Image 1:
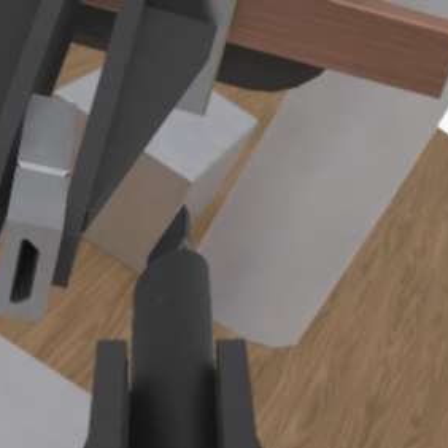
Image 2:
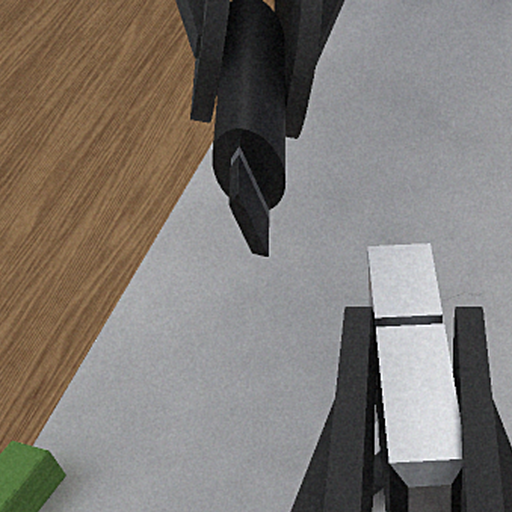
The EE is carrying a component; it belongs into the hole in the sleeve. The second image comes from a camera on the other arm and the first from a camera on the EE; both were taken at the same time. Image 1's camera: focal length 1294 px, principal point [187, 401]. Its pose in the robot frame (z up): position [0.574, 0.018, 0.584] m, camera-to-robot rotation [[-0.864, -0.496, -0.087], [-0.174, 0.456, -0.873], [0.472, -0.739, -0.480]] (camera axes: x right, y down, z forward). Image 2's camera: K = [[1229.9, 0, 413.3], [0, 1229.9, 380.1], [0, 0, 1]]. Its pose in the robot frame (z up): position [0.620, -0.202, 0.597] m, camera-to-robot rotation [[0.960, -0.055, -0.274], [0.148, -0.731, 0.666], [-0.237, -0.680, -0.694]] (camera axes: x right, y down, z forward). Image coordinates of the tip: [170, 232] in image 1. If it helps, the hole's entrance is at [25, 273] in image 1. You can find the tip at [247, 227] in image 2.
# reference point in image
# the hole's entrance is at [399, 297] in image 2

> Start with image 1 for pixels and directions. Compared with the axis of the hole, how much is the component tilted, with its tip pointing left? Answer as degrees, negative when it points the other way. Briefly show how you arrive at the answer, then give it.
Tip at [170, 232]
30 mm back along its center line: [172, 404]
If it were straight, that would be at [172, 404]
The difference has a component of 0.0 px right
At about 10.8 px/mm, that's 0.0 / 10.8 = 0.0 mm
Its tail end leans asin(0.0 / 30) = 0° that way
Final answer: 0

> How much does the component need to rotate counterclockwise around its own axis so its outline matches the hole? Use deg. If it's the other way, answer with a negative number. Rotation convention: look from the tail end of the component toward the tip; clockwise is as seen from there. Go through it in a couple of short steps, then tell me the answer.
Across its tip, its midline runs from [165, 229] to [176, 235]
Matched to the hole, that would run from [164, 231] to [176, 234]
So it's rolled about 17° clockwise
Final answer: +17

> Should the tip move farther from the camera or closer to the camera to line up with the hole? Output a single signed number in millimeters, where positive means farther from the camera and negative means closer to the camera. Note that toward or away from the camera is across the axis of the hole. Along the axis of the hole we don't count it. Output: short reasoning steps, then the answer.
Image 1: tip at [170, 232], hole at [25, 273]
Image 2: tip at [247, 227], hole at [399, 297]
Let g be the gap along the axis, d the offset away from image 1's camera, and s the offset to the right in image 1
s ≈ 15.8 mm
In image 1 it looks -6.9 mm out along the axis: 0.55 g + 0.83 d - 0.08 s = -6.9
In image 2 it looks 8.6 mm out along the axis: 0.59 g - 0.79 d + 0.19 s = 8.6
Solving: g = 0.2 mm, d = -6.9 mm
Final answer: +6.9
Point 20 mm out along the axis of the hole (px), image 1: [8, 382]
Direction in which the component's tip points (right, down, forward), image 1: [-0.01, -0.63, 0.78]
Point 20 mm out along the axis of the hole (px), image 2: [386, 196]
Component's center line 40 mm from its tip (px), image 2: [253, 51]
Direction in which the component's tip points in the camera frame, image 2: [0.08, 0.63, -0.77]
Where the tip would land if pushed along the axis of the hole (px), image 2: [246, 228]
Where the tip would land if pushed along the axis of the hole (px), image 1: [170, 231]

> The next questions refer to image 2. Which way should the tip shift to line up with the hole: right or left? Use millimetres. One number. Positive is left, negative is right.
-14.8

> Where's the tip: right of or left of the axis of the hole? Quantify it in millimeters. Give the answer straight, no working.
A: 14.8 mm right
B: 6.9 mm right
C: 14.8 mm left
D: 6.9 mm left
C
